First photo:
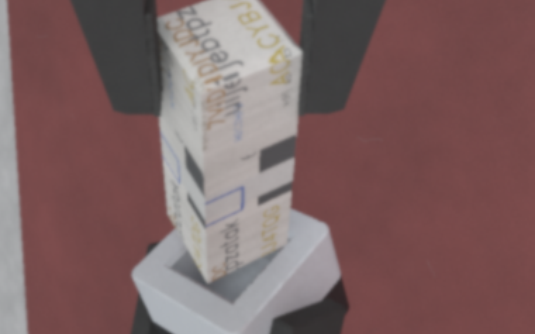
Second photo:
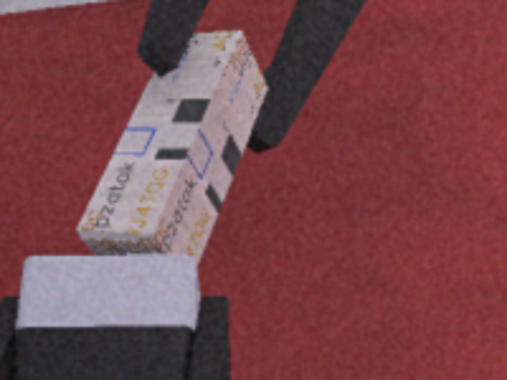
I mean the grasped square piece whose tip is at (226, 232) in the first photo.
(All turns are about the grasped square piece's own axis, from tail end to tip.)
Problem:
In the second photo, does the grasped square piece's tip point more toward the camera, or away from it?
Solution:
Toward

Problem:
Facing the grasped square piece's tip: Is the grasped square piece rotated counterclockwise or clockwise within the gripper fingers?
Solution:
Clockwise

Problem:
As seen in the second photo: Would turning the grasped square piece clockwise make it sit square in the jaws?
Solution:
No
